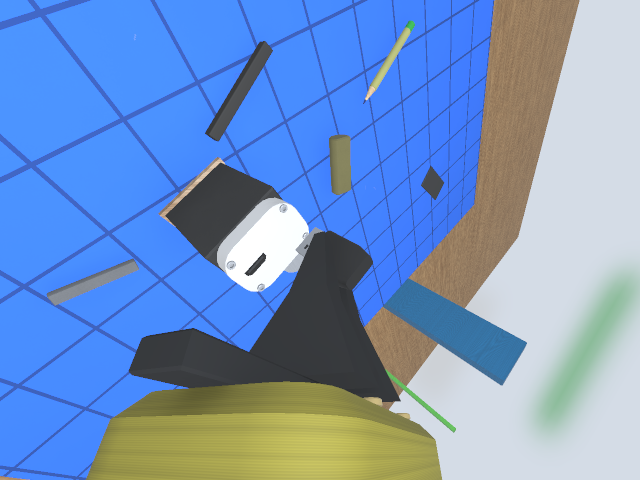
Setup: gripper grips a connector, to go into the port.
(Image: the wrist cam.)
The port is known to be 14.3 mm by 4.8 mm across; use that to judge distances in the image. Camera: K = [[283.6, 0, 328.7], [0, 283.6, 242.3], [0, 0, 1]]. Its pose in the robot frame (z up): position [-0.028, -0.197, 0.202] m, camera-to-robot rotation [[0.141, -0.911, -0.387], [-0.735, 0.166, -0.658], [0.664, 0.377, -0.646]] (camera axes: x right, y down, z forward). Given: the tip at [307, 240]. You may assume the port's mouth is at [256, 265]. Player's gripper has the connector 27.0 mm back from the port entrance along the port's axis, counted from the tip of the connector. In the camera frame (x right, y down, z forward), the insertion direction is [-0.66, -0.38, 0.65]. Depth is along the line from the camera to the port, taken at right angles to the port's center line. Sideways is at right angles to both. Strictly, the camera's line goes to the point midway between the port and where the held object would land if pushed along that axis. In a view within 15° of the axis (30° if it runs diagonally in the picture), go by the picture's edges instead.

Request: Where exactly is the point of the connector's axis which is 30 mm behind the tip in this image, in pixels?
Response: [354, 269]
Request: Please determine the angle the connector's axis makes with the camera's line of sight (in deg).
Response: 45.8°
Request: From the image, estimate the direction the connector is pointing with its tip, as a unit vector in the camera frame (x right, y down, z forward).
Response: [-0.66, -0.38, 0.65]
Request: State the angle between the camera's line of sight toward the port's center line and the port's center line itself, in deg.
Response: 40.6°
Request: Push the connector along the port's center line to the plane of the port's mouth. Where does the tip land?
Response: [275, 221]
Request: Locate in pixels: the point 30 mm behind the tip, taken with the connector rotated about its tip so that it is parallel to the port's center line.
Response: [354, 269]
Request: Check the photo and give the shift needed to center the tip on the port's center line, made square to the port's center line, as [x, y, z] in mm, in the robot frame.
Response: [-23.4, 9.7, 0.0]
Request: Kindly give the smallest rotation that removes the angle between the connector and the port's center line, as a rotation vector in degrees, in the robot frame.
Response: [0, 0, 0]
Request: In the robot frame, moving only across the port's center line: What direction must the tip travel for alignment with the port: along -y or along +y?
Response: +y
